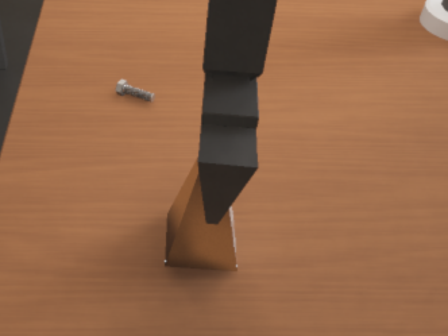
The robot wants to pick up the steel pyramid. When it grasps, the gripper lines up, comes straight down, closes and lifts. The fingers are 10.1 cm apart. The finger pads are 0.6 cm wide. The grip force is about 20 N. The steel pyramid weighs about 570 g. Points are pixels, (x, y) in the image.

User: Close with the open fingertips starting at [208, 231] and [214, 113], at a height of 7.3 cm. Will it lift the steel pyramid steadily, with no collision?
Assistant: Yes
